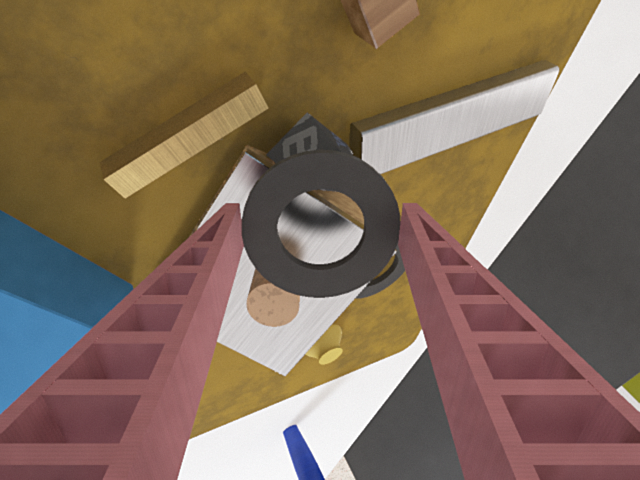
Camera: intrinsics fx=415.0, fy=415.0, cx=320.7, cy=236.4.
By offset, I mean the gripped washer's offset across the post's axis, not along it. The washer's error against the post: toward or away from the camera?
Toward
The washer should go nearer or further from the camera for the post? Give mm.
Further, 40 mm.
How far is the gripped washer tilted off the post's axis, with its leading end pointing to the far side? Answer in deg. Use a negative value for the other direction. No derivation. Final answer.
+1
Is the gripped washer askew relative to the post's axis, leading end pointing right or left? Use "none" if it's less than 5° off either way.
none
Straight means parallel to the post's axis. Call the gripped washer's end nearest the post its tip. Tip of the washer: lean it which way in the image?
Right
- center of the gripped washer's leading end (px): (321, 226)
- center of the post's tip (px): (272, 305)
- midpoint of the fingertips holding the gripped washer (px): (321, 224)
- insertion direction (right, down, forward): [-0.01, -0.45, 0.89]
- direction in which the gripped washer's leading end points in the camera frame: [-0.06, -0.44, 0.90]
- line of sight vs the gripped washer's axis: 25°
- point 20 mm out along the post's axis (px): (267, 337)
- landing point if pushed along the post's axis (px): (320, 223)
